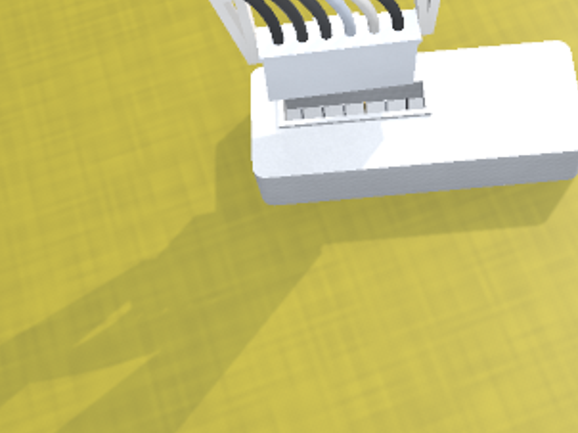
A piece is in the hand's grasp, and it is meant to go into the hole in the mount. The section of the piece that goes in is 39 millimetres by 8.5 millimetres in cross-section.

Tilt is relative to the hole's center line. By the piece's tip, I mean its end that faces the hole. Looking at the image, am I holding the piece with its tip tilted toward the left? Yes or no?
Yes
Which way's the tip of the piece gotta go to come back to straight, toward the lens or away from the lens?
Toward
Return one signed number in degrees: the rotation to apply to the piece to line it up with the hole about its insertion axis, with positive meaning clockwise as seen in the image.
4.4
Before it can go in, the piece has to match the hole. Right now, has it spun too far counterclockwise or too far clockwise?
counterclockwise
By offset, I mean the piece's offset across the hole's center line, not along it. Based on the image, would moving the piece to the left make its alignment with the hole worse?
Yes
